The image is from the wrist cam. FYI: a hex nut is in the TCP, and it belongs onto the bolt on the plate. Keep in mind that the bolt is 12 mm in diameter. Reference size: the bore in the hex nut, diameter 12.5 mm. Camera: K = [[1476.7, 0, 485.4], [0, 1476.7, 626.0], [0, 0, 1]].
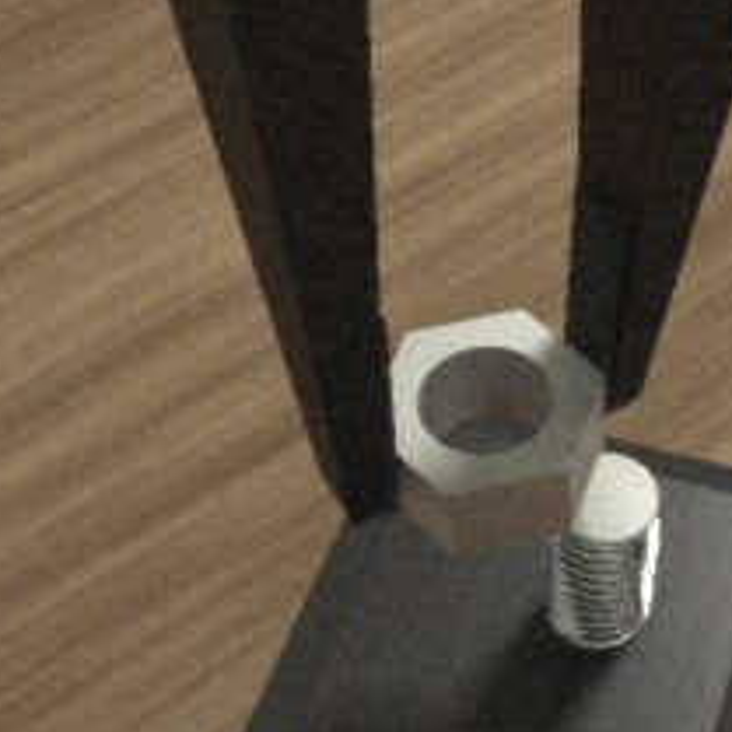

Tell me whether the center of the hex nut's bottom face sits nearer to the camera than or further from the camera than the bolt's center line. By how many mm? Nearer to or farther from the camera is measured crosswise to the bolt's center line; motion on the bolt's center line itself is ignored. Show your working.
Leading end at [492, 466], bolt at [604, 495]
Gap along the axis ≈ 8.0 mm
Pushed straight on, it lands at [493, 514]
Its miss has a component of 21.7 px nearer to the camera
Scale that way ≈ 7.97 px/mm
Offset = 21.7 / 7.97 = 2.7 mm
So: Nearer, 2.7 mm
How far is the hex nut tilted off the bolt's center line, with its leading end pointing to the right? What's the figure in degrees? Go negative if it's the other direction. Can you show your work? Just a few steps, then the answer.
Leading end at [492, 466]
10 mm back along its center line: [485, 400]
If it were straight, that would be at [490, 398]
The difference has a component of 5.4 px to the left
At about 11.01 px/mm, that's 5.4 / 11.01 = 0.5 mm
Its top leans asin(0.5 / 10) = 3° that way, so its leading end points to the right
So: +3
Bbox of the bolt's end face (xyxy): [547, 451, 660, 541]
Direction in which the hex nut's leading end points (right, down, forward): [0.07, 0.50, 0.86]
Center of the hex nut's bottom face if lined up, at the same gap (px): [608, 446]
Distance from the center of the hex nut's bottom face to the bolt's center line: 11.4 mm
